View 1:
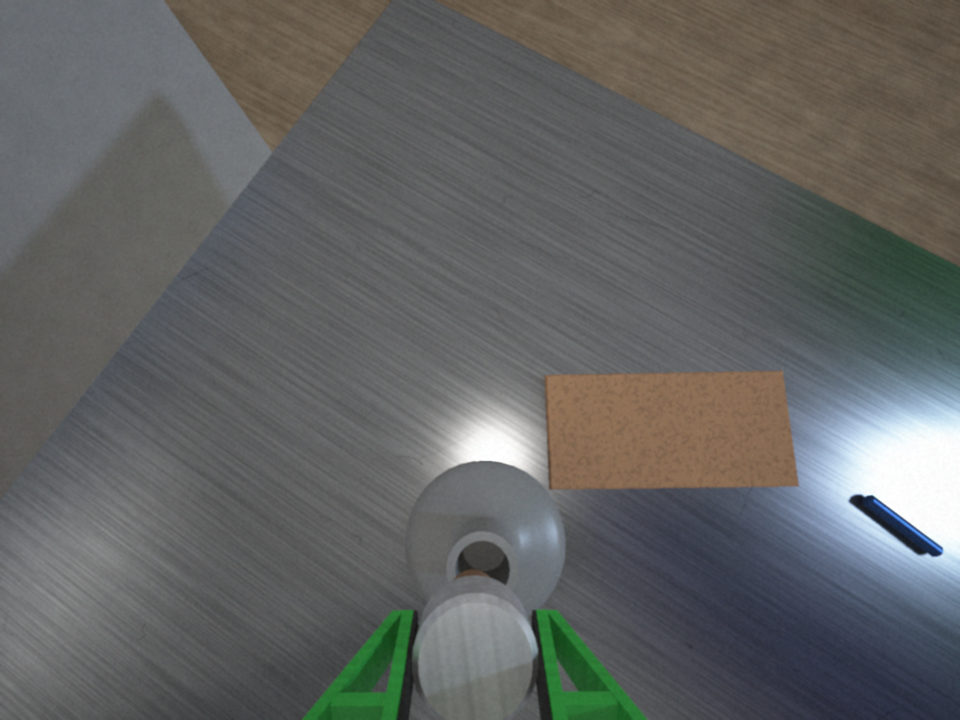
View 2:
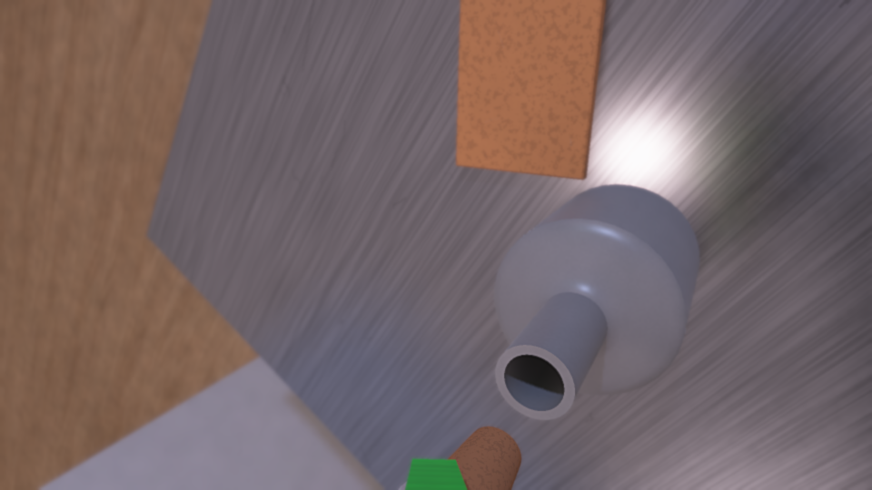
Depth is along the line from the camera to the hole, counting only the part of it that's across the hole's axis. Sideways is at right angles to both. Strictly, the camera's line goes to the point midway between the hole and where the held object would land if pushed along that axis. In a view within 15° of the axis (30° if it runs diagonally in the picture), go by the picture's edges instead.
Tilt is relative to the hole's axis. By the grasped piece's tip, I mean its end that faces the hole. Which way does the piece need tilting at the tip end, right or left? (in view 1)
Right

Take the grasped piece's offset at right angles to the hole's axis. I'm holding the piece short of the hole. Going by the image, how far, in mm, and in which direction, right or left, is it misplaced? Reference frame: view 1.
1.6 mm, left
